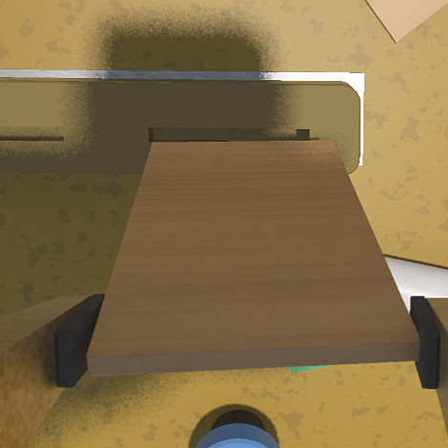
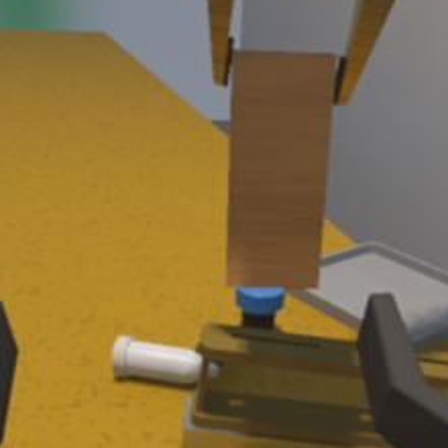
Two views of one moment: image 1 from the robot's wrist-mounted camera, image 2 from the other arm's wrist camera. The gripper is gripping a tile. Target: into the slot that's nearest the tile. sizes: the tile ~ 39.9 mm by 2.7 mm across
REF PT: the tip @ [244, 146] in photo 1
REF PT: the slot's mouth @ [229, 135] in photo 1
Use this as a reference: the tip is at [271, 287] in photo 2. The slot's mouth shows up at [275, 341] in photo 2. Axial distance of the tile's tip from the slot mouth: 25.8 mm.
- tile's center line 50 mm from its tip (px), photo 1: [249, 229]
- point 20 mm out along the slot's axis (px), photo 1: [218, 143]
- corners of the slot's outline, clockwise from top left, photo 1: [148, 127], [309, 129], [309, 143], [148, 142]
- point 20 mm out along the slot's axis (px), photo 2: [283, 301]
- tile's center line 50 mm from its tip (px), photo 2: [278, 167]
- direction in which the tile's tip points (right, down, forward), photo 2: [-0.04, 0.93, 0.37]
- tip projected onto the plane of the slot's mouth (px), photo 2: [261, 339]
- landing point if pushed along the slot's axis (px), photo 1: [254, 136]
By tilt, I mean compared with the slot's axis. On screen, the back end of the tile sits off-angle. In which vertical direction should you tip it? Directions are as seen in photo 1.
Up
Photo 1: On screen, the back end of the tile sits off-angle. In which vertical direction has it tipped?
Down
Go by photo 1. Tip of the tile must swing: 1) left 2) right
2
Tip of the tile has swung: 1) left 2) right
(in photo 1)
1
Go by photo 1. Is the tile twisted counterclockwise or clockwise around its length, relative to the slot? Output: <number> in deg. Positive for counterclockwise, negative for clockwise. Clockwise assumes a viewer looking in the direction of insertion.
0
